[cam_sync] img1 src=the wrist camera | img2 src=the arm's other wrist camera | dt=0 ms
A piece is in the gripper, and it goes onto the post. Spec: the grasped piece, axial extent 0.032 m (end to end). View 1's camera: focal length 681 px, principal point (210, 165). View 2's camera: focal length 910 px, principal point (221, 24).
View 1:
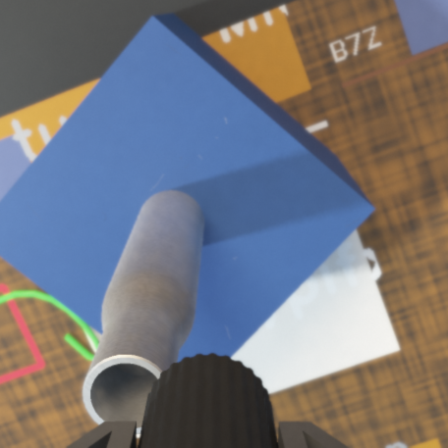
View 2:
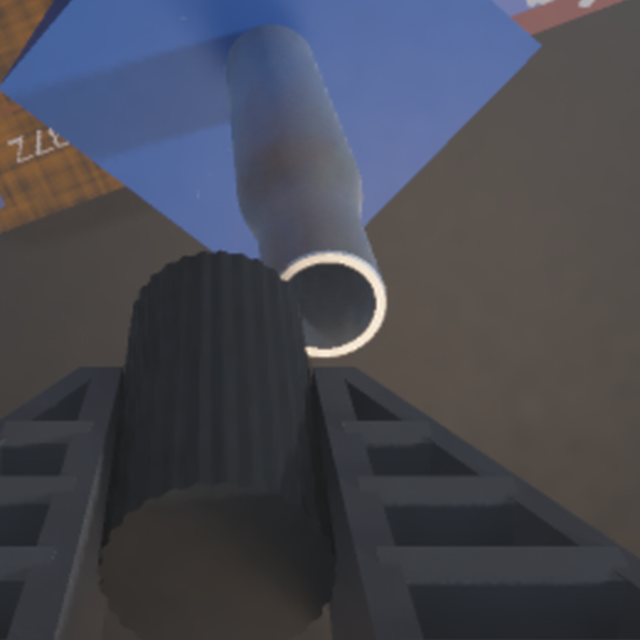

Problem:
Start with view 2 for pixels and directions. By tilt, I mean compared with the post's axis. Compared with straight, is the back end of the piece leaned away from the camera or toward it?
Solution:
Away from the camera

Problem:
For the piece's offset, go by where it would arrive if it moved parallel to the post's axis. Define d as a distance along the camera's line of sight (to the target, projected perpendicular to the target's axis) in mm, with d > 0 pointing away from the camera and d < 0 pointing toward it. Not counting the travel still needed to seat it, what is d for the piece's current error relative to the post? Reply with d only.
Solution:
-2.0

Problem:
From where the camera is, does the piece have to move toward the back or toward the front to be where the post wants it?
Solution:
back

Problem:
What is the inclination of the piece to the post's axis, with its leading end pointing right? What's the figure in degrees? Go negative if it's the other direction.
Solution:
1

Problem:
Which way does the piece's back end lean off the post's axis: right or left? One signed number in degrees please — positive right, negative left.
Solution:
-1

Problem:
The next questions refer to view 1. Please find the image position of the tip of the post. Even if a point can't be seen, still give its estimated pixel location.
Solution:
(127, 396)

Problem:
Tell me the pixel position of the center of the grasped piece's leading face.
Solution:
(208, 412)

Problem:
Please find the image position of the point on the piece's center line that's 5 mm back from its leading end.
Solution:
(208, 430)

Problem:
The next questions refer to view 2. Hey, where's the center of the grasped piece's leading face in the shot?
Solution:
(216, 323)

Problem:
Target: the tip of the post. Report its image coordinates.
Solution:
(326, 306)

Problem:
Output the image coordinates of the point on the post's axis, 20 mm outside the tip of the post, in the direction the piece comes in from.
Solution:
(354, 422)

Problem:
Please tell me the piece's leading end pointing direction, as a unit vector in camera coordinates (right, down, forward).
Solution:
[-0.01, -0.34, 0.94]

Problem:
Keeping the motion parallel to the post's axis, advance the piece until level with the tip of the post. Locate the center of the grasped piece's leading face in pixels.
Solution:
(216, 305)

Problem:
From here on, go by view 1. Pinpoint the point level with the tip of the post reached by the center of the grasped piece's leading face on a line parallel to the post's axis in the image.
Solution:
(209, 399)
